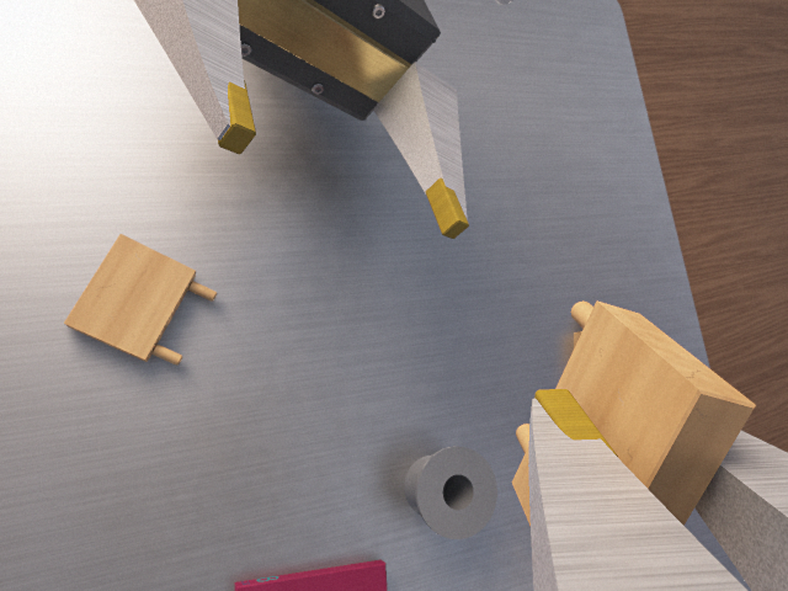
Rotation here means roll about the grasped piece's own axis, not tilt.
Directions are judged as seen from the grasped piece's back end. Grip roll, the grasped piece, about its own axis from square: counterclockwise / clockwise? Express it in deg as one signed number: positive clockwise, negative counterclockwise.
17
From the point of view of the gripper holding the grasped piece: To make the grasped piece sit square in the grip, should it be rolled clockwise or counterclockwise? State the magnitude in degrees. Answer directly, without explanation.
17° counterclockwise
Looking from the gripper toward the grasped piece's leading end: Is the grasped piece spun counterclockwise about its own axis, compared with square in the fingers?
no
